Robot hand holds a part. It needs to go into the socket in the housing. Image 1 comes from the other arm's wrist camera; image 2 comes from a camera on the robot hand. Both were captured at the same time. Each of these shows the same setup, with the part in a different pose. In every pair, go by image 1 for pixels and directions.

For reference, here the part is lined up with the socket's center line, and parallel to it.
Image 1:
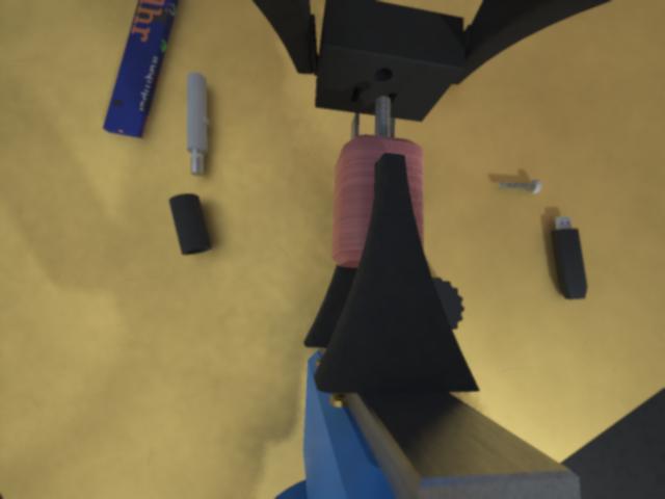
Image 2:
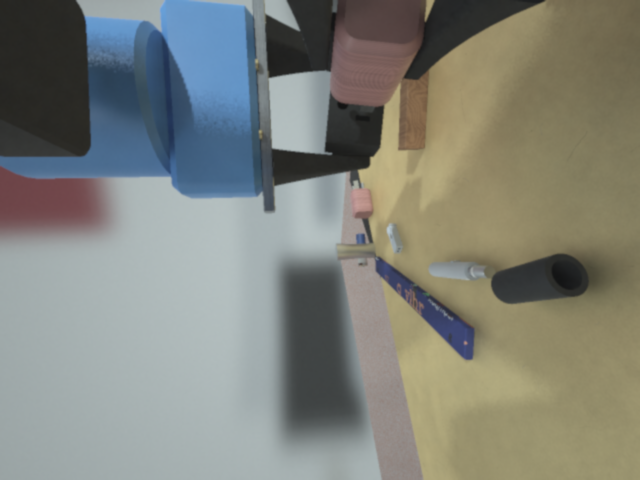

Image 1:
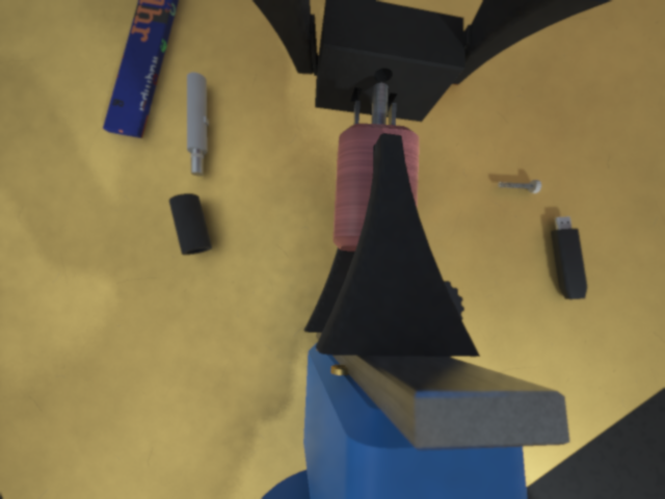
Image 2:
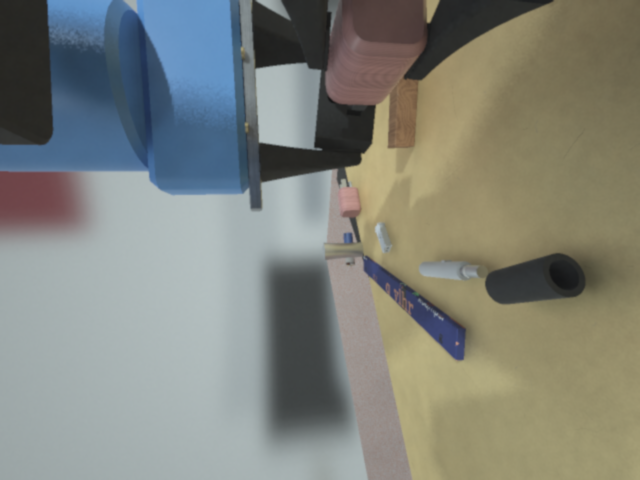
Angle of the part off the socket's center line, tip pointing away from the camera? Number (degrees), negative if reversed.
-4

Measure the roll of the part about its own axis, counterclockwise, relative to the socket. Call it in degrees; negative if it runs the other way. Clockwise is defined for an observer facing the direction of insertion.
7

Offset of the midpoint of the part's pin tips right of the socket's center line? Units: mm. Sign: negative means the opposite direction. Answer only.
-0.1

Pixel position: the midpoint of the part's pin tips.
[377, 97]

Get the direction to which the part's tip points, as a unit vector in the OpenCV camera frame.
[0.05, -1.00, 0.07]

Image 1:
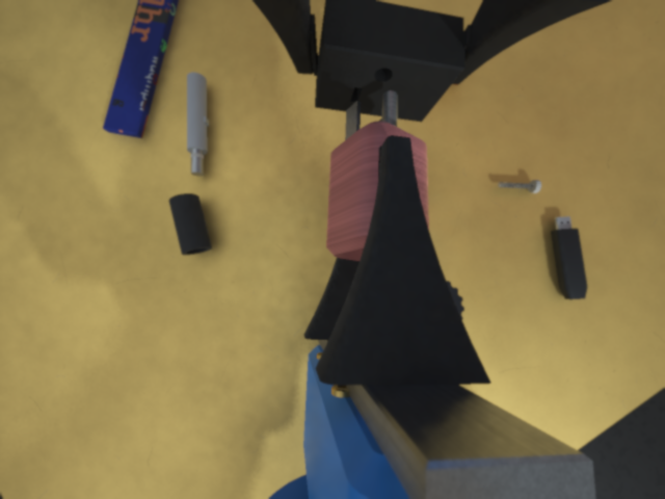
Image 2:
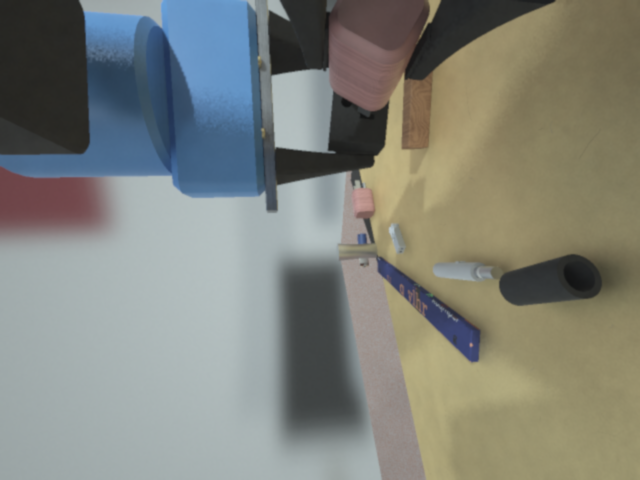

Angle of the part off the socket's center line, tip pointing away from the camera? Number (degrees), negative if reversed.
3

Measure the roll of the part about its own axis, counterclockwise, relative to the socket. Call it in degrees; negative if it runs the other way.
-24

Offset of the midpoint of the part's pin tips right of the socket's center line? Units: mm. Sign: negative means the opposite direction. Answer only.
0.0

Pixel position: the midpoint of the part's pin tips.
[377, 104]

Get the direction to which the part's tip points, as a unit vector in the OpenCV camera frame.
[0.04, -0.98, 0.20]

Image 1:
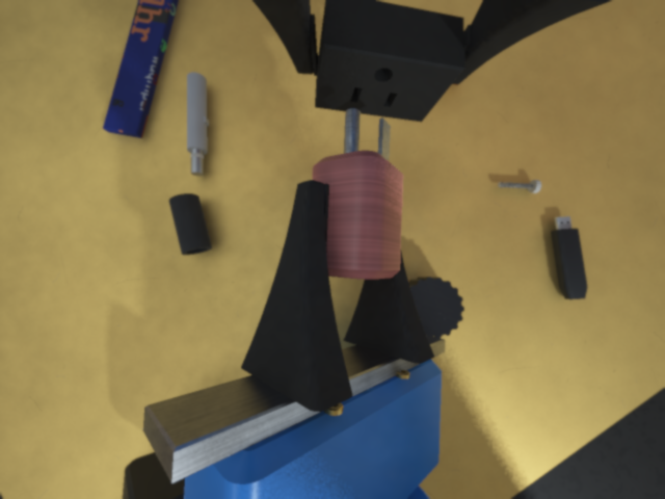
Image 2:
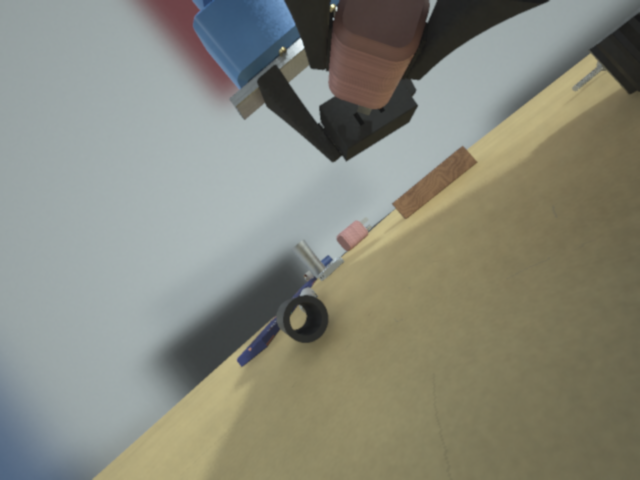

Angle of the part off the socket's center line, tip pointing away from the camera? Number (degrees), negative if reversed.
-6

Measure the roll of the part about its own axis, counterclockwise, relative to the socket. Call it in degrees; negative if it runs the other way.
41

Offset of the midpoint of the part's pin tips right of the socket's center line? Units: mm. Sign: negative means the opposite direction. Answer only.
-5.3

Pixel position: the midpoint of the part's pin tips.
[361, 119]

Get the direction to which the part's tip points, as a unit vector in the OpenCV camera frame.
[0.04, -1.00, 0.03]

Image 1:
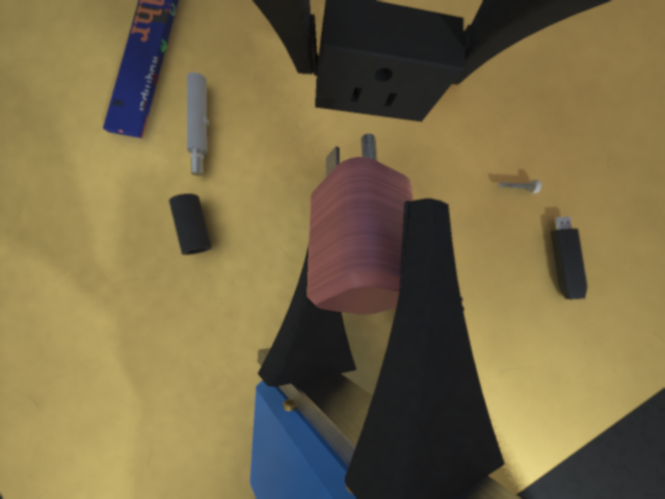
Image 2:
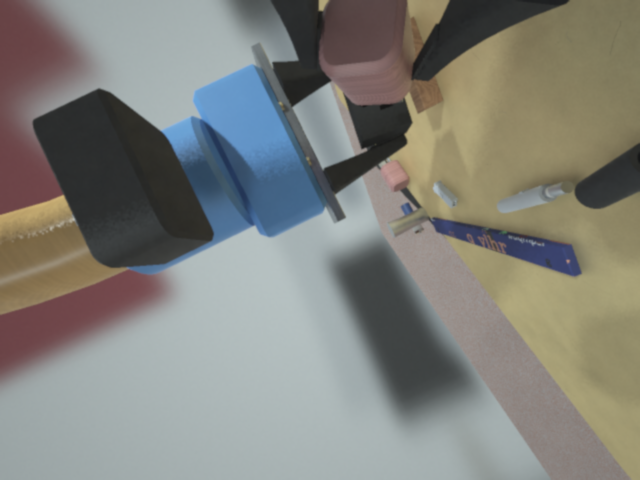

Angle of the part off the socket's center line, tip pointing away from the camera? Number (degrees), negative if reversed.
17

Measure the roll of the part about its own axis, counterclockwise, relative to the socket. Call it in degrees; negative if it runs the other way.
-24

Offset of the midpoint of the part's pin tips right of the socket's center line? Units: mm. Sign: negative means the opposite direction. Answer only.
-6.5

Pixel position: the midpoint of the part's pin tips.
[356, 149]

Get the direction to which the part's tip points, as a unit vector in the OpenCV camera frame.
[0.00, -0.90, 0.44]
